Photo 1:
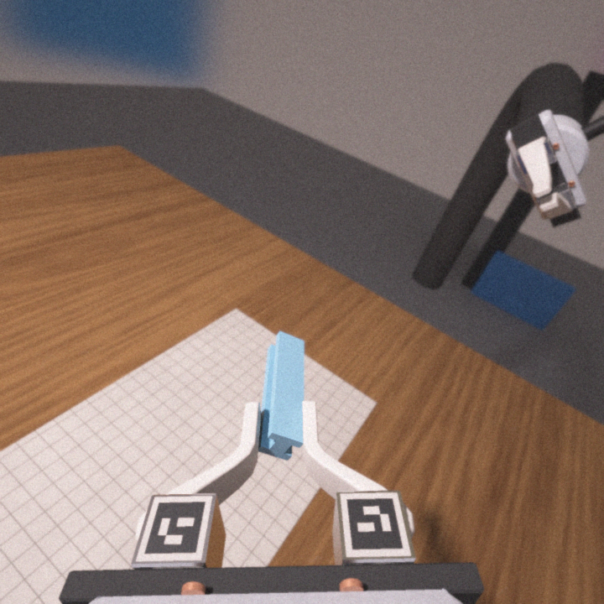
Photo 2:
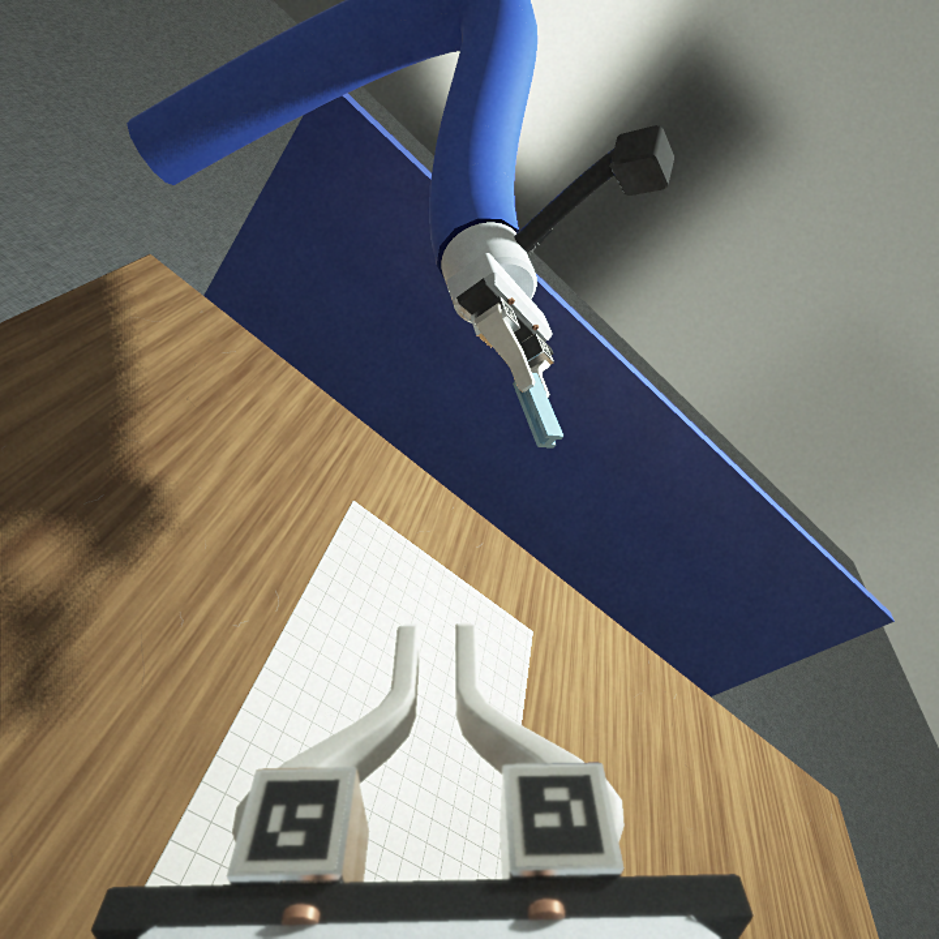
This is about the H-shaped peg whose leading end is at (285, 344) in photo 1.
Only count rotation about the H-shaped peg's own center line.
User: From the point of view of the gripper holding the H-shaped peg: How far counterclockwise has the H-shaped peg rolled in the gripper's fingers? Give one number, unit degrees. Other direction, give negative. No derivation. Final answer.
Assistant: -29
